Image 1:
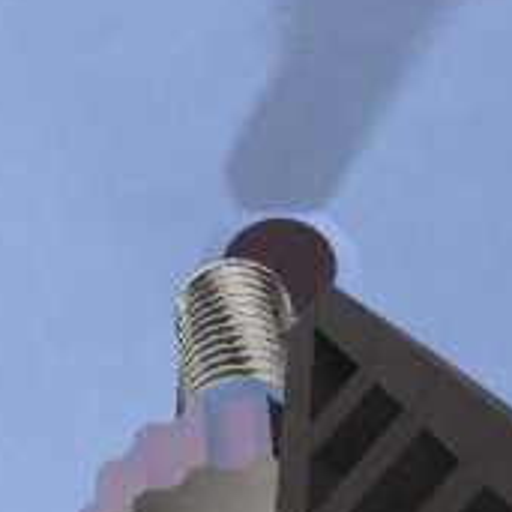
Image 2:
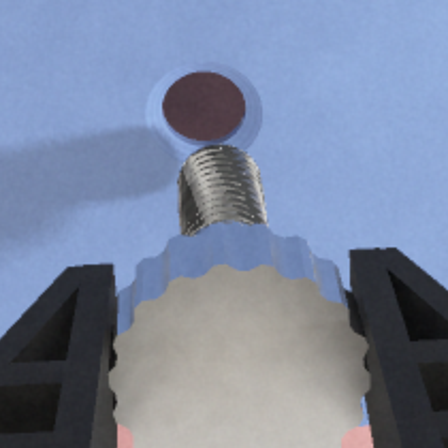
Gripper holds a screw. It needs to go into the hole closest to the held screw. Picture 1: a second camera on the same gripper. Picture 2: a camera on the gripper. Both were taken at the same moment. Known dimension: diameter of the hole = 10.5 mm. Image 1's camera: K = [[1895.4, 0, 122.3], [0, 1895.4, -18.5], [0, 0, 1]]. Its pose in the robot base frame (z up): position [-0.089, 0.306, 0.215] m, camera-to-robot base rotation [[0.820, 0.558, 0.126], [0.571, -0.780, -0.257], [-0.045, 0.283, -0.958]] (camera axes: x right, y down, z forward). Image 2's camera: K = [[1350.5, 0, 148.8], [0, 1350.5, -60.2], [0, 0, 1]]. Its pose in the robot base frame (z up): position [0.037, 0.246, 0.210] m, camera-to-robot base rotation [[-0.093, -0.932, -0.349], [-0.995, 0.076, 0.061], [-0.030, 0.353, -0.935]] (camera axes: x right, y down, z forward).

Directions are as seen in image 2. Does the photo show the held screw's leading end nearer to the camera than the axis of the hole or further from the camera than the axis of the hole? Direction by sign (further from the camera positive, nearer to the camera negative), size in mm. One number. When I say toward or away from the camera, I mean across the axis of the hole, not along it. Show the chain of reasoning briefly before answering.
Image 2: tip at [219, 179], hole at [203, 114]
Image 1: tip at [232, 307], hole at [280, 278]
Let g be the gap along the axis, d the offset away from image 2's camera, and s the offset to the right in image 2
s ≈ 1.6 mm
In image 2 it looks 7.6 mm out along the axis: 0.47 g + 0.88 d - 0.01 s = 7.6
In image 1 it looks 2.1 mm out along the axis: 0.43 g - 0.62 d + 0.66 s = 2.1
Solving: g = 8.4 mm, d = 4.2 mm
Final answer: 4.2
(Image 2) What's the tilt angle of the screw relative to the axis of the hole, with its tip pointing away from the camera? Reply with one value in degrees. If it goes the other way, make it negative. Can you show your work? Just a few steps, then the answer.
If it were straight, the screw would be seen about 31° from end-on
It's seen about 27° from end-on
Its rear end leans 31 - 27 = 4° nearer to the camera, so its tip points further from the camera
Final answer: 4
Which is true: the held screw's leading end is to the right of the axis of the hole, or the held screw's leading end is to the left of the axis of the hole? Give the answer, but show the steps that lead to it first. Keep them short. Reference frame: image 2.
Tip at [219, 179], hole at [203, 114]
Gap along the axis ≈ 8.5 mm
Pushed straight in, it lands at [217, 144]
Its miss has a component of 13.1 px to the right
Scale that way ≈ 8.1 px/mm
Offset = 13.1 / 8.1 = 1.6 mm
Final answer: Right
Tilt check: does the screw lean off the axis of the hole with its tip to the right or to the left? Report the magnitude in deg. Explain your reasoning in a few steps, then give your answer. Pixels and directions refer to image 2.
Tip at [219, 179]
30 mm back along its center line: [233, 322]
If it were straight, that would be at [224, 339]
The difference has a component of 9.2 px to the right
At about 10.3 px/mm, that's 9.2 / 10.3 = 0.9 mm
Its rear end leans asin(0.9 / 30) = 2° that way, so its tip points to the left
Final answer: 2° left
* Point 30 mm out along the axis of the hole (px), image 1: [294, 455]
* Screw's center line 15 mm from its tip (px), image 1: [241, 405]
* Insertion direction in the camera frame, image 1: [0.05, -0.28, 0.96]
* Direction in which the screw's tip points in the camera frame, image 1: [0.01, -0.34, 0.94]
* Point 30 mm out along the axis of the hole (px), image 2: [206, 253]
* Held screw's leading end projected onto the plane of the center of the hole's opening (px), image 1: [231, 264]
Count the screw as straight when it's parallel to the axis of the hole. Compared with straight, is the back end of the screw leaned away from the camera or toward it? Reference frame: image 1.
Away from the camera
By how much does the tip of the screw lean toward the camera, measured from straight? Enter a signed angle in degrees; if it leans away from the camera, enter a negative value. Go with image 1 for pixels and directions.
4°
